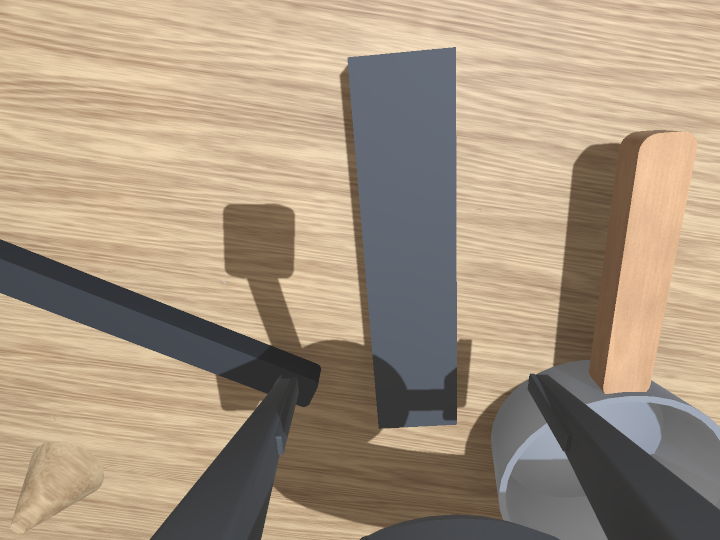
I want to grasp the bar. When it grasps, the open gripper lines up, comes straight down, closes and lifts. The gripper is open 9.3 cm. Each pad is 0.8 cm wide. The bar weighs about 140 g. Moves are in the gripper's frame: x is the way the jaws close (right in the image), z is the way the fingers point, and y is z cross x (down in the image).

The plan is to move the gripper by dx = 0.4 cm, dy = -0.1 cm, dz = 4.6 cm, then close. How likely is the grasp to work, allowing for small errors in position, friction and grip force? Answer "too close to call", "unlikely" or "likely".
too close to call

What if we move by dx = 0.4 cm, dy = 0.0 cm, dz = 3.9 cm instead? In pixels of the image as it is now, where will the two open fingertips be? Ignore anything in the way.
[318, 336] and [508, 333]

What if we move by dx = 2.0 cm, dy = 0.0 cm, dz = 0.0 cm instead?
[347, 383] and [578, 380]
